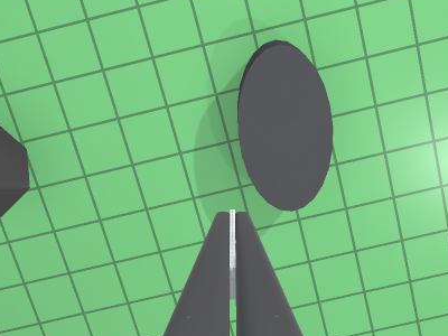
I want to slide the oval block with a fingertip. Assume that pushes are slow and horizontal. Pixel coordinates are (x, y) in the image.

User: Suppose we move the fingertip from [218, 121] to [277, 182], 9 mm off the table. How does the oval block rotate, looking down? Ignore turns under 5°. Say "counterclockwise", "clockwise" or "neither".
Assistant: counterclockwise
